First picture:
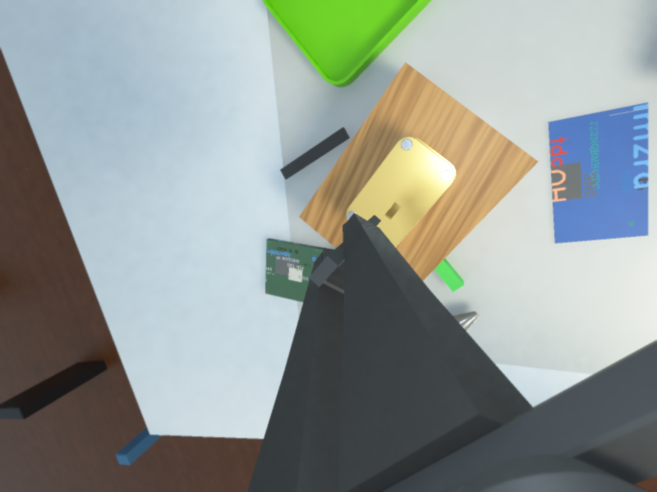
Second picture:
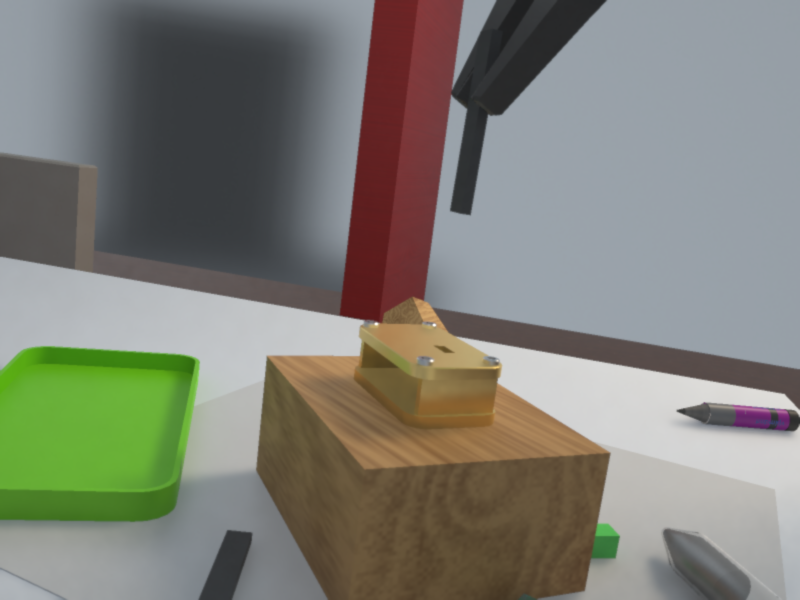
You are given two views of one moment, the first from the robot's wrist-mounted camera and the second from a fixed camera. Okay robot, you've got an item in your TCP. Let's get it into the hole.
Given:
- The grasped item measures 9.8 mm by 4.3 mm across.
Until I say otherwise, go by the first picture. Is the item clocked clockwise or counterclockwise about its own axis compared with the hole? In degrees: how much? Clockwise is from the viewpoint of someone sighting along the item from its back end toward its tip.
clockwise, 2°
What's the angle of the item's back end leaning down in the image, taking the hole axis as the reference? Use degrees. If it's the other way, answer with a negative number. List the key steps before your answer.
Tip at (371,225)
50 mm back along its center line: (340,254)
If it were straight, that would be at (336,251)
The difference has a component of 3.1 px down in the image
At about 2.77 px/mm, that's 3.1 / 2.77 = 1.1 mm
Its back end leans asin(1.1 / 50) = 1° that way, so its tip points up in the image
Answer: 1
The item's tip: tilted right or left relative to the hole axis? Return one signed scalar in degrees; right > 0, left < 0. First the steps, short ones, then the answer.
Tip at (371,225)
50 mm back along its center line: (340,254)
If it were straight, that would be at (336,251)
The difference has a component of 3.9 px right
At about 2.75 px/mm, that's 3.9 / 2.75 = 1.4 mm
Its back end leans asin(1.4 / 50) = 2° that way, so its tip points left
Answer: -2
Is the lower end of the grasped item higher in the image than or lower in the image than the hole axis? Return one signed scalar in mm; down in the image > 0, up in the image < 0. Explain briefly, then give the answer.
Tip at (371,225), hole at (392,211)
Gap along the axis ≈ 54.5 mm
Pushed straight in, it lands at (392,208)
Its miss has a component of 2.1 px up in the image
Scale that way ≈ 1.63 px/mm
Offset = 2.1 / 1.63 = 1.3 mm
Answer: -1.3
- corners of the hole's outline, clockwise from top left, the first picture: (394,202), (401,207), (390,219), (384,214)
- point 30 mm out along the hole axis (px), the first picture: (382,219)
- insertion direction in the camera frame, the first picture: [0.35, -0.25, 0.90]
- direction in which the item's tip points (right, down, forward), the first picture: [0.33, -0.27, 0.91]
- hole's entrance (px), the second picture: (444,349)
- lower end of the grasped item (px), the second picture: (460,213)
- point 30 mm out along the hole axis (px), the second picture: (454,275)
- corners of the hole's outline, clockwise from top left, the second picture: (433,345), (443,345), (455,352), (444,352)
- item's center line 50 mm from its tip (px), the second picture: (482,81)
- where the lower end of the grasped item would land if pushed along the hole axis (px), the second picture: (441,348)
